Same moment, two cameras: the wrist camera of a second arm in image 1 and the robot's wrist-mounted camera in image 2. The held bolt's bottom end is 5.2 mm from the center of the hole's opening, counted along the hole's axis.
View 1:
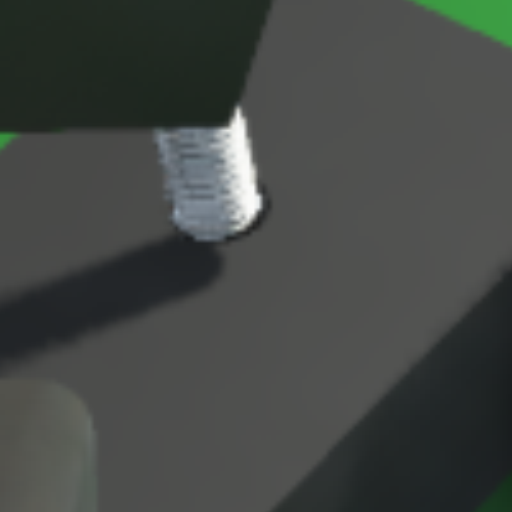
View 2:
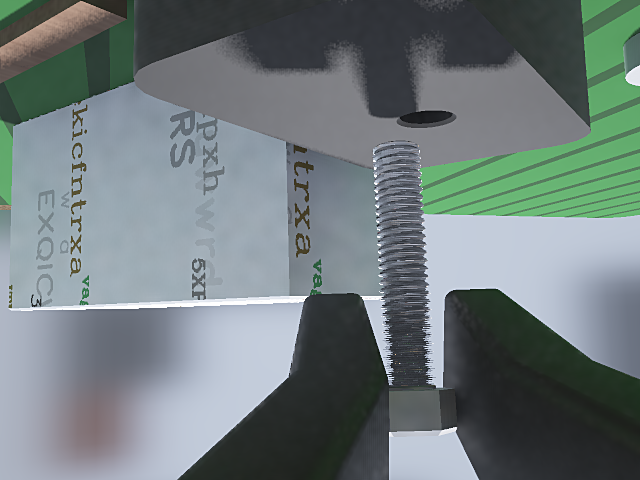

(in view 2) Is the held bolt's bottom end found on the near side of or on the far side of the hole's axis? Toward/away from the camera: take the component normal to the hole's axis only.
Near side
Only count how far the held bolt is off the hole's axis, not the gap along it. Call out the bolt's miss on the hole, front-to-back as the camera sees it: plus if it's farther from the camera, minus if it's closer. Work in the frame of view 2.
-2 mm
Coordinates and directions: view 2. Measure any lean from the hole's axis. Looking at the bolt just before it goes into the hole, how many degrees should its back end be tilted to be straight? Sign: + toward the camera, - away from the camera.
-5°
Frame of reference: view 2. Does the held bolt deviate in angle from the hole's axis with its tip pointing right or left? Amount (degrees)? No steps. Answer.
Left, 1°
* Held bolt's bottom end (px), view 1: (215, 208)
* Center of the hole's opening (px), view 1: (216, 205)
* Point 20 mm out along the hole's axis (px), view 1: (204, 42)
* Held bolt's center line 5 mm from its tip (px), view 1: (207, 169)
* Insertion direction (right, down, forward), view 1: [0.01, 0.74, 0.68]
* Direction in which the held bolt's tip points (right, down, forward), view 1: [0.10, 0.72, 0.69]
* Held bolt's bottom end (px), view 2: (395, 148)
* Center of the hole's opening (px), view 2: (426, 119)
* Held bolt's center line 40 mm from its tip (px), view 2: (411, 398)
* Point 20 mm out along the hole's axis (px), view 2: (431, 237)
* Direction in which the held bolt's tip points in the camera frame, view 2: [-0.03, -0.98, 0.20]
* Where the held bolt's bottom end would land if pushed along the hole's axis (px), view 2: (394, 117)
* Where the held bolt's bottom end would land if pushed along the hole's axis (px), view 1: (218, 249)
